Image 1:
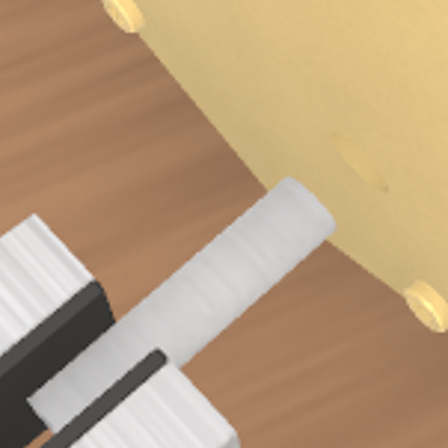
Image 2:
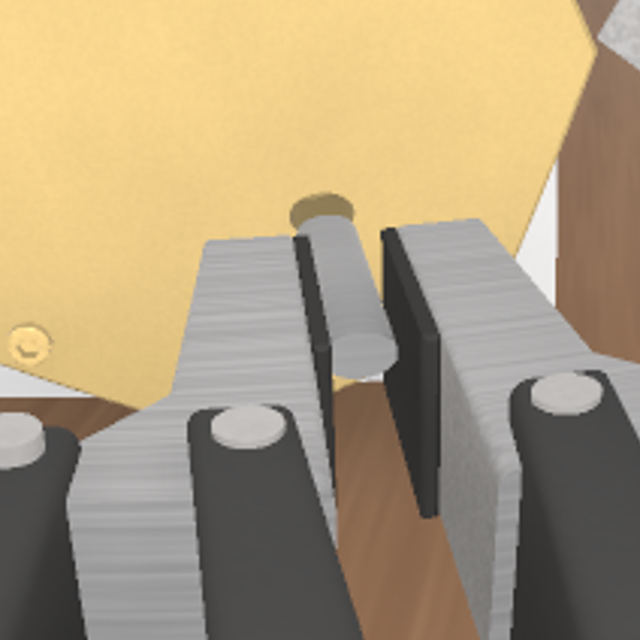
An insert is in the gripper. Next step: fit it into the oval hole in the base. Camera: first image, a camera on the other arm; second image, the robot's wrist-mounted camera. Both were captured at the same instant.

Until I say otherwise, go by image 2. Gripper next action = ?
It's lined up and straight, so slide it straight in.
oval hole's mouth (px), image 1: [359, 161]
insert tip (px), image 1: [311, 202]
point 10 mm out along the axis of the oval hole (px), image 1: [282, 227]
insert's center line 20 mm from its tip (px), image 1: [150, 343]
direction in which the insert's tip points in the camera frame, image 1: [0.73, -0.60, 0.32]
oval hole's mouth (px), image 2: [321, 214]
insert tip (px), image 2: [326, 233]
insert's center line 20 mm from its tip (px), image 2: [345, 304]
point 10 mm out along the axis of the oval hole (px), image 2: [329, 244]
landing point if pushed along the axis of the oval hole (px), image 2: [321, 215]
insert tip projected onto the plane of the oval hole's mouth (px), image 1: [359, 162]
